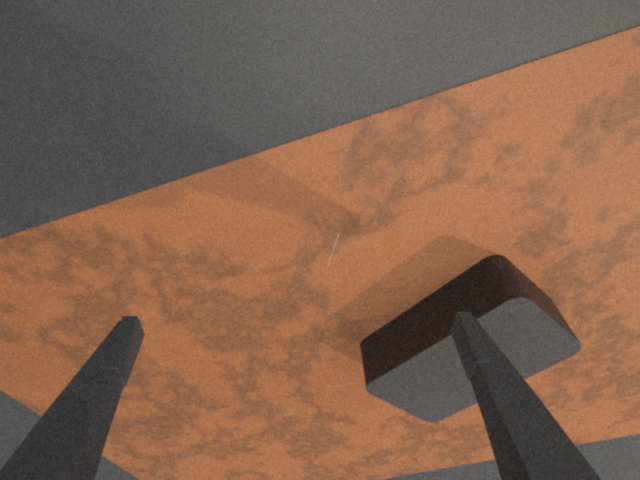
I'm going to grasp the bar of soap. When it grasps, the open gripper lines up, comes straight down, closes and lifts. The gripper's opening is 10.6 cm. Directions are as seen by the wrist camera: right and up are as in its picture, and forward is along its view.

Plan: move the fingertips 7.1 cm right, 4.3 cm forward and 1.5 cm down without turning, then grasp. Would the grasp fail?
No

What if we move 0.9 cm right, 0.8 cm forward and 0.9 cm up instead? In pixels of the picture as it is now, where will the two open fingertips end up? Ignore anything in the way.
(177, 294) and (470, 291)

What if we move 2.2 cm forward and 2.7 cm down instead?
(166, 382) and (435, 377)
